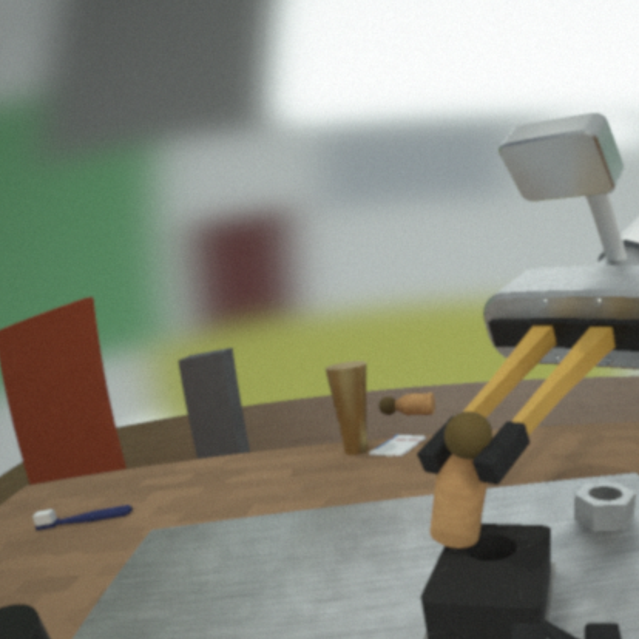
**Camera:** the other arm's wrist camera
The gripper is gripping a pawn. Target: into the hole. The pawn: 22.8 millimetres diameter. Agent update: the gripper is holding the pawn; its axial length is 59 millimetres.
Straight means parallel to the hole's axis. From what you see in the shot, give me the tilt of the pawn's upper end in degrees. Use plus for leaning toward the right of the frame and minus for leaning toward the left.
12°
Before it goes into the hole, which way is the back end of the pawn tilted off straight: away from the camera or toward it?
The back end is tilted 2° toward the camera.
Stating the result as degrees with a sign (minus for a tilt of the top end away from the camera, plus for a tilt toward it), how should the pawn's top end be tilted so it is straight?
-2°
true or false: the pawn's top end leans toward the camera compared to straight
true
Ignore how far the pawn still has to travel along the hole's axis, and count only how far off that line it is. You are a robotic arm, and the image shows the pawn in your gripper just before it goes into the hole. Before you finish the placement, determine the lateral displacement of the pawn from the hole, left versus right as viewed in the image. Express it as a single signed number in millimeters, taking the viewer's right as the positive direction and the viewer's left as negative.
-16.4 mm
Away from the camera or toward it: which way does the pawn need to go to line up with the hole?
toward
